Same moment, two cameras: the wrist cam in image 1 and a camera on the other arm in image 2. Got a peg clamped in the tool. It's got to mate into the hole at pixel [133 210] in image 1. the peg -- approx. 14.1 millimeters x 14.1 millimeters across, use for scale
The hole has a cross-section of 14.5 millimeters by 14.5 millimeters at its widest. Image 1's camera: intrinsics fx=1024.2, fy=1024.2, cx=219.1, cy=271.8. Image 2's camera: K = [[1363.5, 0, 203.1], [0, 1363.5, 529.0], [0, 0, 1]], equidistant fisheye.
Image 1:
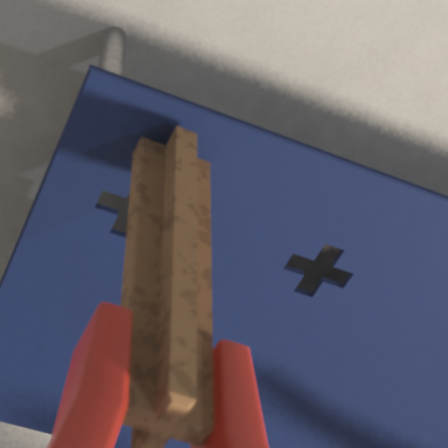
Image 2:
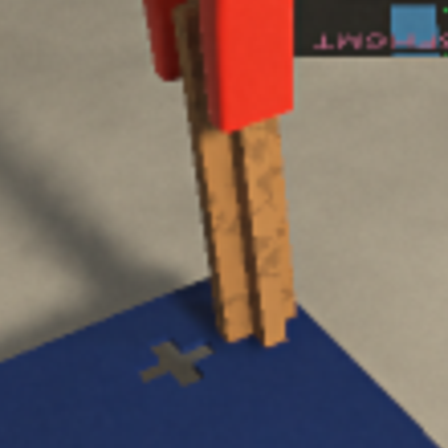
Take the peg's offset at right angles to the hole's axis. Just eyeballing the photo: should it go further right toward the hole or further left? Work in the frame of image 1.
It should go further left.

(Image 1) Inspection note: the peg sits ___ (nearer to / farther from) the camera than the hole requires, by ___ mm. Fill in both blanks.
Nearer to, 14.6 mm
